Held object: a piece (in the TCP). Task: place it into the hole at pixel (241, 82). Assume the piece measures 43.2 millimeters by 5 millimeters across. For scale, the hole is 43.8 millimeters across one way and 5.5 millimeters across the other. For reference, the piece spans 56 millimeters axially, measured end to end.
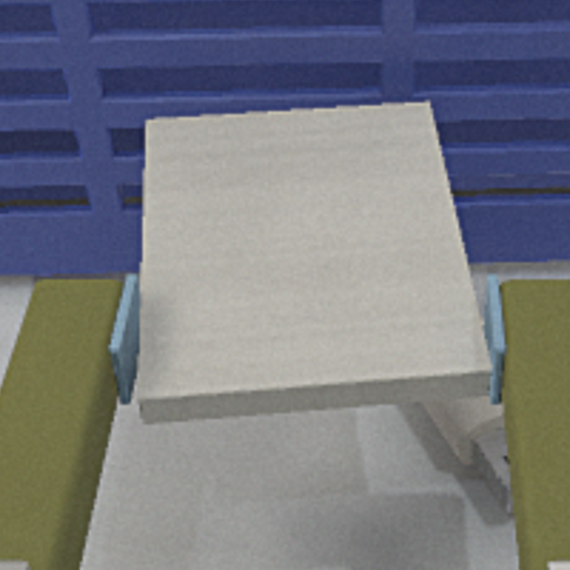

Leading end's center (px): (289, 123)
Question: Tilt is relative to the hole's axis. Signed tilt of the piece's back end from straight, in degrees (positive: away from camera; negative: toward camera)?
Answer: +2°
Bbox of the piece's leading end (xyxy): [146, 100, 429, 145]
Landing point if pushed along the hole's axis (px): (290, 95)
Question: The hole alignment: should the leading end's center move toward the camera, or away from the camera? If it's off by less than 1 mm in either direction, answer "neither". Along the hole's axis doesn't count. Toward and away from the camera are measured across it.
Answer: Toward
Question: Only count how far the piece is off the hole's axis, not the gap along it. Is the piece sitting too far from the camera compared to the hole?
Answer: Yes
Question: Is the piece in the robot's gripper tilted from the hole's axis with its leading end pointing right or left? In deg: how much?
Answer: Left, 4 degrees
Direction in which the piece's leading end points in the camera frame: [-0.11, -0.71, 0.69]
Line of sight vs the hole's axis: 32 degrees
